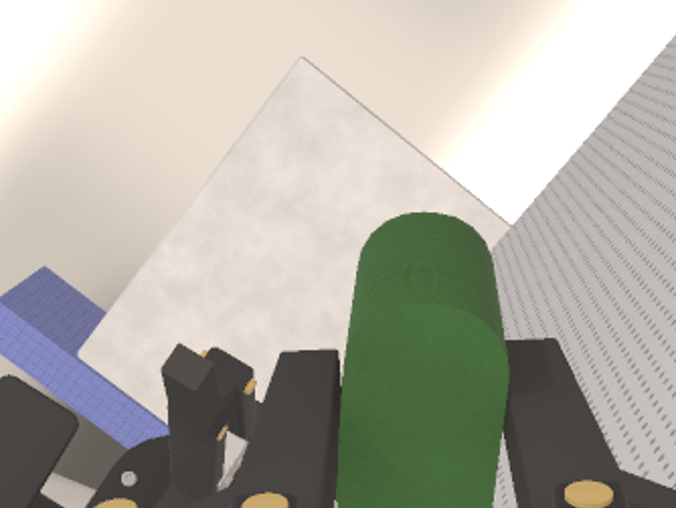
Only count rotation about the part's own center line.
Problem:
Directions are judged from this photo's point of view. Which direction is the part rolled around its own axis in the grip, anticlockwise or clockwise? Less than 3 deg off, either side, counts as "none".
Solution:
clockwise

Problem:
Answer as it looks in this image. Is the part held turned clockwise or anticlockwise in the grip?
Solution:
clockwise

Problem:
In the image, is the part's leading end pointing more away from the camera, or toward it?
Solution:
away

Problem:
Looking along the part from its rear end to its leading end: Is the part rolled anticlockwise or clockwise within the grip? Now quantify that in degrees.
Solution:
clockwise, 7.1 deg

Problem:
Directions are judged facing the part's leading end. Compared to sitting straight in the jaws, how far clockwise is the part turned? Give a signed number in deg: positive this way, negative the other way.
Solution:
-7.1
